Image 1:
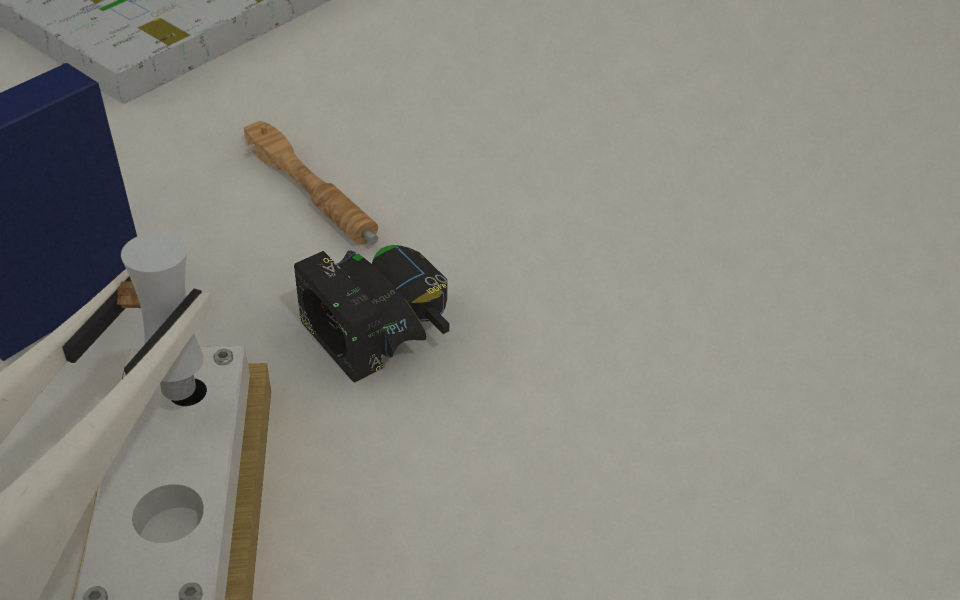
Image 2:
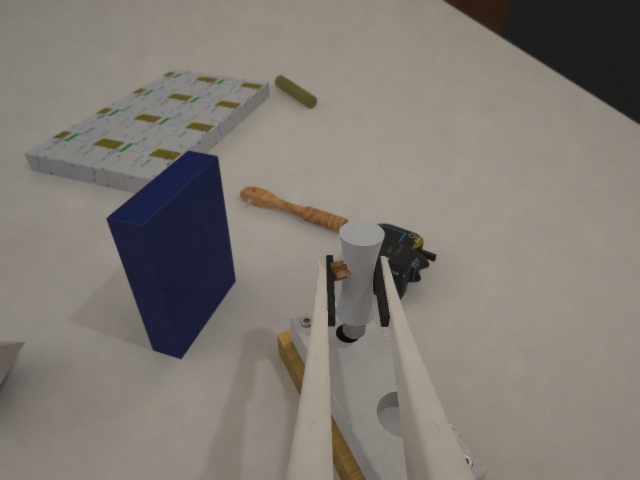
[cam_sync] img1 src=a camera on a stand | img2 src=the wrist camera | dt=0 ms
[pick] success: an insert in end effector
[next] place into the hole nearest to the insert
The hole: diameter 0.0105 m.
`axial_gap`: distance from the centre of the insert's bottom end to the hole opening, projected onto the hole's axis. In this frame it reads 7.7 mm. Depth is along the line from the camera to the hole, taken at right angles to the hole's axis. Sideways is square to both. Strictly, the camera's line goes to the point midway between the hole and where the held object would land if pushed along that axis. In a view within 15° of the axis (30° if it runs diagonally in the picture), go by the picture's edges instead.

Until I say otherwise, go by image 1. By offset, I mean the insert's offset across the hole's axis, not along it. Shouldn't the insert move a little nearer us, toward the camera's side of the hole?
No

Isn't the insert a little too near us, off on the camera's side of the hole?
Yes

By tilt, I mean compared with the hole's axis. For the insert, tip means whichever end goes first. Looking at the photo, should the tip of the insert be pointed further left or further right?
It should be pointed further right.

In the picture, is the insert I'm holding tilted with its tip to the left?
Yes

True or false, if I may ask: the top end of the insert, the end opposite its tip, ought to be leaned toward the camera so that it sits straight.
True
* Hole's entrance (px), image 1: (188, 392)
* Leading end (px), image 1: (178, 388)
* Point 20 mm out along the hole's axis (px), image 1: (176, 343)
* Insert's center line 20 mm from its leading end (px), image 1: (169, 335)
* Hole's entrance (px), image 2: (348, 333)
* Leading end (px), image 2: (353, 330)
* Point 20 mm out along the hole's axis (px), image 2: (350, 300)
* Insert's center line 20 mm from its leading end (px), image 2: (356, 293)
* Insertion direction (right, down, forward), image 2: [-0.01, 0.78, 0.63]
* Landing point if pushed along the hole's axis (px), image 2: (352, 342)
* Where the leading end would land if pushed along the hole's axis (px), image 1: (183, 406)
